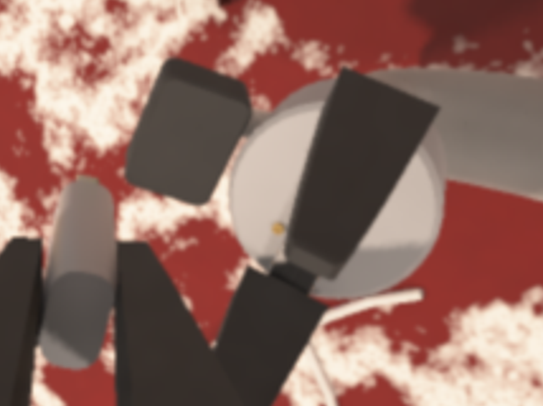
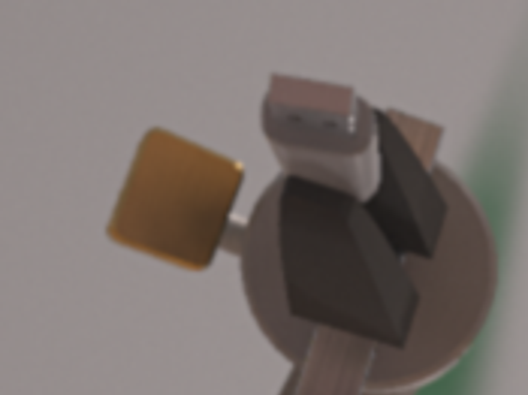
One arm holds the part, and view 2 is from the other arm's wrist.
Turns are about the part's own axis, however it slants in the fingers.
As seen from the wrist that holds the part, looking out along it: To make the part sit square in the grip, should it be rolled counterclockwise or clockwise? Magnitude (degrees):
10 deg counterclockwise
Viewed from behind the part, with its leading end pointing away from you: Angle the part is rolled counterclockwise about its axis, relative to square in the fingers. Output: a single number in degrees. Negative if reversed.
-10
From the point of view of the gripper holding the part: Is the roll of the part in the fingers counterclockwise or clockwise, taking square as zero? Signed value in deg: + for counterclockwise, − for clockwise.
-10
